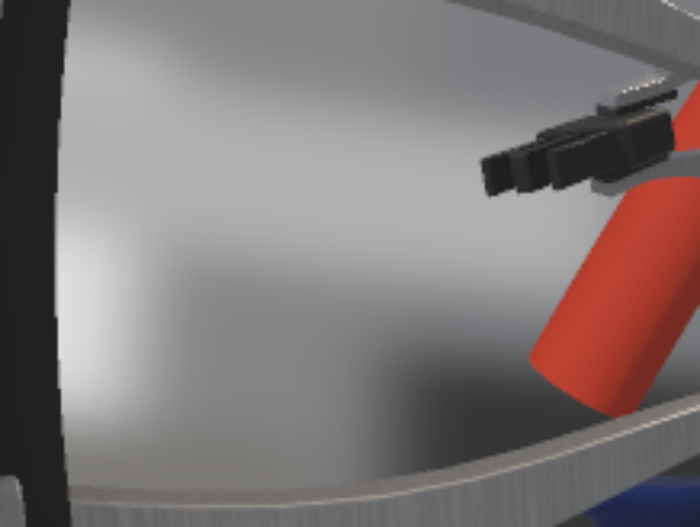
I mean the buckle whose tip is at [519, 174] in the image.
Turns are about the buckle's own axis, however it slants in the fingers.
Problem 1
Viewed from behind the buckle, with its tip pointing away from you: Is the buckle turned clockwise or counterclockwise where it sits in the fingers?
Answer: Clockwise
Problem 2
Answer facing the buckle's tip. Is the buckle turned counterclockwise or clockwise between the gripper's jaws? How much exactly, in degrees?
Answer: 18° counterclockwise
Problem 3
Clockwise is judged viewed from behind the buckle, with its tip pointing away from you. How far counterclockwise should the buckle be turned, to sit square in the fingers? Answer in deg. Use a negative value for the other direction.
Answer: 18
